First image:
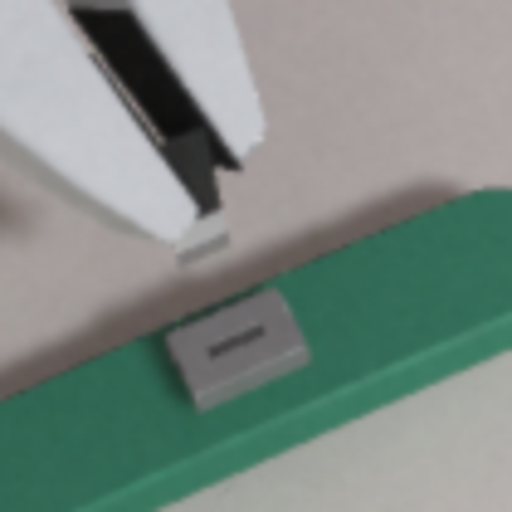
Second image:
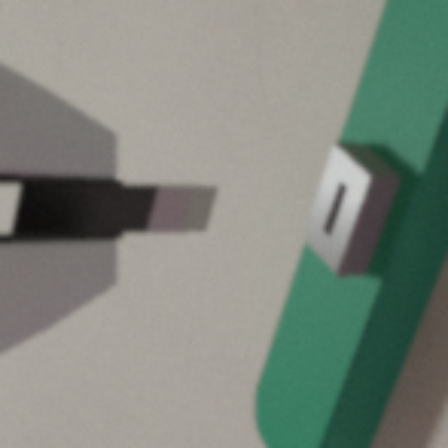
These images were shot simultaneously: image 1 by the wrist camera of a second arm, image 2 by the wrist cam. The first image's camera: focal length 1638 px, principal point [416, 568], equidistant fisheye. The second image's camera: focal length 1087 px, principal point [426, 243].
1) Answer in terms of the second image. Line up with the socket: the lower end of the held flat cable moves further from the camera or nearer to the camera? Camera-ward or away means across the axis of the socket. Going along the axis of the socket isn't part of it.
further
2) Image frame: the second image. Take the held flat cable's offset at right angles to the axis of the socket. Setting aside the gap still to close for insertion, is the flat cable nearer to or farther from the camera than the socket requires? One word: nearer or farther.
nearer
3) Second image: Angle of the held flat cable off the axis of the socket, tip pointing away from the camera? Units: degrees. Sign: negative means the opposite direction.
0
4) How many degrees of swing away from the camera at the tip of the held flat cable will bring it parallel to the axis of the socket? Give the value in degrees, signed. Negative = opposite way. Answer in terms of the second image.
0
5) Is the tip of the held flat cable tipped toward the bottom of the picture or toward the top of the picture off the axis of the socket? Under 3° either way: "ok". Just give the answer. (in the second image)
ok
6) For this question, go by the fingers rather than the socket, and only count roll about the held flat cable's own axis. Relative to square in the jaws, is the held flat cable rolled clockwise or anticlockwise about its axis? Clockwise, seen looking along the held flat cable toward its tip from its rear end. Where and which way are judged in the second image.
clockwise
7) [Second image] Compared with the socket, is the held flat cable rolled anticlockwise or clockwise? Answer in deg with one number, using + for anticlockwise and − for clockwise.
0
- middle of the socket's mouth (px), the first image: [235, 340]
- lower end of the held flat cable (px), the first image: [205, 255]
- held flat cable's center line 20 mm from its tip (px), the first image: [186, 181]
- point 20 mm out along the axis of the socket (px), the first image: [220, 278]
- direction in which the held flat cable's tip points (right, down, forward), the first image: [0.01, 0.33, 0.95]
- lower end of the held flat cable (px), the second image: [211, 208]
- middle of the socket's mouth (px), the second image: [335, 209]
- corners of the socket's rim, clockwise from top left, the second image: [340, 182], [346, 188], [330, 235], [324, 229]
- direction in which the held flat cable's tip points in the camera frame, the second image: [0.76, -0.02, 0.65]
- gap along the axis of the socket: 25.0 mm
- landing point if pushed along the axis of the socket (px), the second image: [342, 209]
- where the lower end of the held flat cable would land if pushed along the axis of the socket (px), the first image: [225, 334]
